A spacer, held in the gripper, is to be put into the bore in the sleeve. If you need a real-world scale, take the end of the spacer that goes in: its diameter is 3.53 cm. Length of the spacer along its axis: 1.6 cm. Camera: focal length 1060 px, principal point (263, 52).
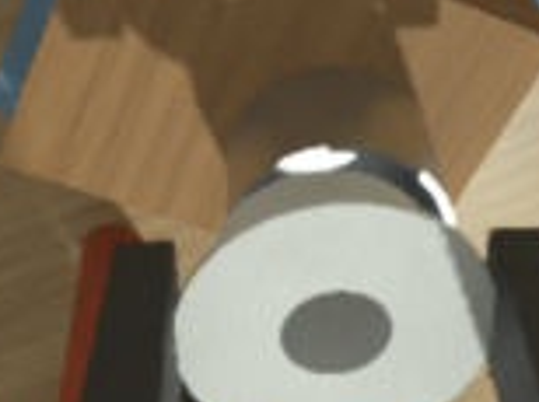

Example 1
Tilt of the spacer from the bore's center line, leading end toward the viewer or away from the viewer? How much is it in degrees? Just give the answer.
toward, 1 degree

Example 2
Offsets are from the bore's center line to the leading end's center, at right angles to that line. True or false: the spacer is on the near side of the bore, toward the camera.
True

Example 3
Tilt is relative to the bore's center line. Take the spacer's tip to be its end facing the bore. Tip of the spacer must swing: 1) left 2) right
2

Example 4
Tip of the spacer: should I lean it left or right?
Right.

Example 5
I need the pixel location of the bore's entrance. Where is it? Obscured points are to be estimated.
(340, 240)

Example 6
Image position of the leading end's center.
(322, 259)

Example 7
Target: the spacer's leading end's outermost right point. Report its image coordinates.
(432, 244)

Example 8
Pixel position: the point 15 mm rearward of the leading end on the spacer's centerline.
(335, 327)

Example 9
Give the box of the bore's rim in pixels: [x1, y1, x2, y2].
[233, 153, 445, 319]

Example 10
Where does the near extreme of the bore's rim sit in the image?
(330, 154)

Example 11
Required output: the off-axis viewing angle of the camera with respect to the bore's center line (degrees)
40 degrees

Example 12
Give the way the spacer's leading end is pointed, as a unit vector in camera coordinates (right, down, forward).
[-0.07, -0.50, 0.87]

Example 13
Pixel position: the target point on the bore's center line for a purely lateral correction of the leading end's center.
(345, 286)

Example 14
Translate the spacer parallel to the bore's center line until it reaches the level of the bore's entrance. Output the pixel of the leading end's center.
(318, 214)
